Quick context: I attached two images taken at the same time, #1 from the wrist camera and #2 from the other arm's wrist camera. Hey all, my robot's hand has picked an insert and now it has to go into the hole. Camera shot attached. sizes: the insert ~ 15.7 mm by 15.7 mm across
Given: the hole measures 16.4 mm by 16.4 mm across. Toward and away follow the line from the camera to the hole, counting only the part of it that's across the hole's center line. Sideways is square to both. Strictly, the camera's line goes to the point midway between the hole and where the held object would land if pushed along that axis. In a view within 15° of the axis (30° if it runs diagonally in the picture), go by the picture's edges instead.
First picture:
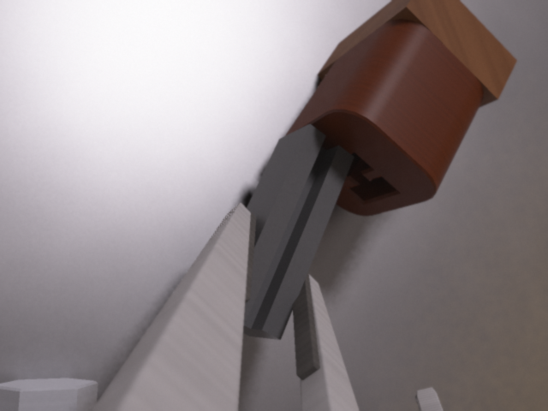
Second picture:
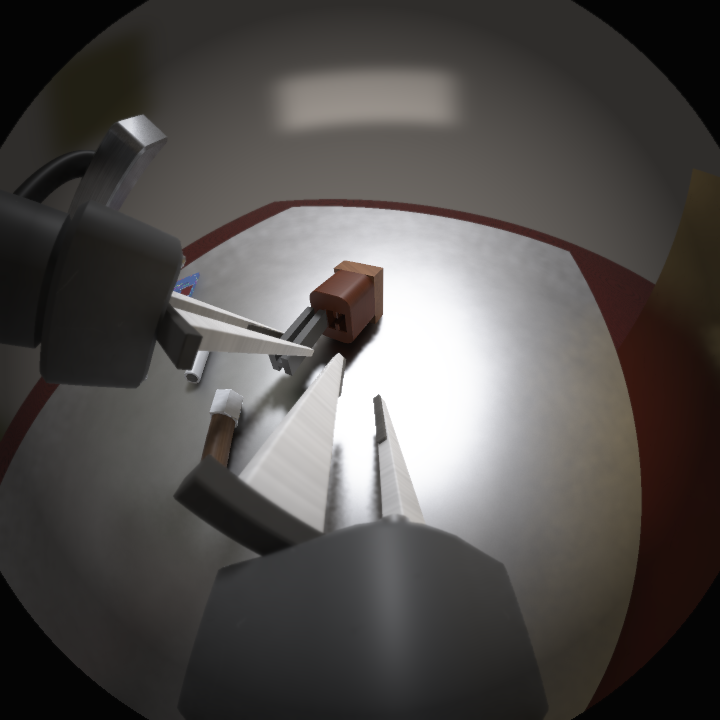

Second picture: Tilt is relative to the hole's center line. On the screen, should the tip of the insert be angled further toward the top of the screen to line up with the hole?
No
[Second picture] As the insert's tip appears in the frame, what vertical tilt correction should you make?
Tip tilted down
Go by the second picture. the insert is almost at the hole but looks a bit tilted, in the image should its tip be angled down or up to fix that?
its tip should be angled down.
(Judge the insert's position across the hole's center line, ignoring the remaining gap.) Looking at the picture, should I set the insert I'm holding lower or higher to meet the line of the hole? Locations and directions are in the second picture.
lower
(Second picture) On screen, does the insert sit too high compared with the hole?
Yes
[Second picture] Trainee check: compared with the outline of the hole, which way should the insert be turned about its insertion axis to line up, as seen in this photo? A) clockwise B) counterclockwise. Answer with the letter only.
B
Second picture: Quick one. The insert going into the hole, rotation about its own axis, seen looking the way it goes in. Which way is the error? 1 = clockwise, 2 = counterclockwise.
1
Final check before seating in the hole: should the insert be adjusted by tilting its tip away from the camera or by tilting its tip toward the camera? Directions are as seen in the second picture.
It should be adjusted by tilting its tip 6° toward the camera.
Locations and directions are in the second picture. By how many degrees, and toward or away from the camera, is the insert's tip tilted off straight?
6 degrees, away from the camera.
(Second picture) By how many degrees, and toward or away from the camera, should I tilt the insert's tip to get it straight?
6 degrees, toward the camera.
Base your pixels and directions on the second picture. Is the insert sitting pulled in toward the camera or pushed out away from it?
Pushed out away from the camera, 10.4 mm.
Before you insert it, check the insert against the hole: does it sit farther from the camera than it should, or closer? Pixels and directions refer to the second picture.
Farther
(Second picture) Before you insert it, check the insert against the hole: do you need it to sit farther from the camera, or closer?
Closer
